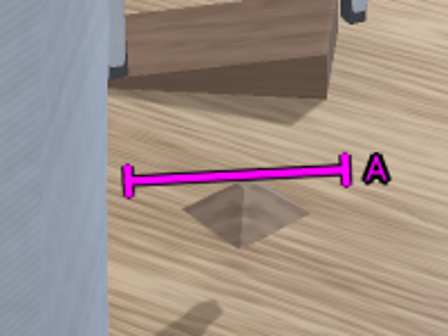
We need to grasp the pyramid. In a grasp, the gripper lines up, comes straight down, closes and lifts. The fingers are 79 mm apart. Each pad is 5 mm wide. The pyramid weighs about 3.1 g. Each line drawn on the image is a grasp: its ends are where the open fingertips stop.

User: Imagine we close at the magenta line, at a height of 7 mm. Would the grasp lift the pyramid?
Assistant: No
